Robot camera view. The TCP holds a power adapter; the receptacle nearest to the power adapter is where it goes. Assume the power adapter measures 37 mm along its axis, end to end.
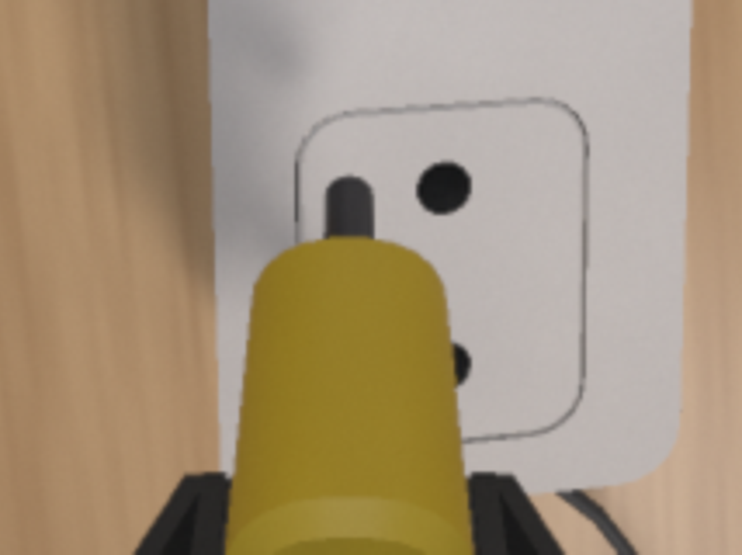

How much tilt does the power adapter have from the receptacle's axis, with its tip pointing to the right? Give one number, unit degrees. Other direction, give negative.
+9

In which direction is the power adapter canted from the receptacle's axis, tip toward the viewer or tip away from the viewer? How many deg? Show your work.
If it were straight, the power adapter would be seen about 35° from end-on
It's seen about 44° from end-on
Its back end leans 44 - 35 = 9° away from the viewer, so its tip points toward the viewer
Final answer: 9° toward

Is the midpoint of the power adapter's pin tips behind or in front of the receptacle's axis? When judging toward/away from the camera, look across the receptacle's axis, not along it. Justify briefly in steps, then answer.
Tip at (349, 278), receptacle at (444, 278)
Gap along the axis ≈ 6.7 mm
Pushed straight in, it lands at (340, 235)
Its miss has a component of 72.2 px toward the viewer
Scale that way ≈ 9.34 px/mm
Offset = 72.2 / 9.34 = 7.7 mm
Final answer: In front

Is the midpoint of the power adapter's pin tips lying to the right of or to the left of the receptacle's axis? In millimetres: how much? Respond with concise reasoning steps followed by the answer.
Tip at (349, 278), receptacle at (444, 278)
Gap along the axis ≈ 6.7 mm
Pushed straight in, it lands at (340, 235)
Its miss has a component of 88.9 px to the left
Scale that way ≈ 10.22 px/mm
Offset = 88.9 / 10.22 = 8.7 mm
Final answer: 8.7 mm left

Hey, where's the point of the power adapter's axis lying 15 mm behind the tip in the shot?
(349, 426)

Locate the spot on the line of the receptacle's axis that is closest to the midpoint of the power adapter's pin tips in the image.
(458, 323)

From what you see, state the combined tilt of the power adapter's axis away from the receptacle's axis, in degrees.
12
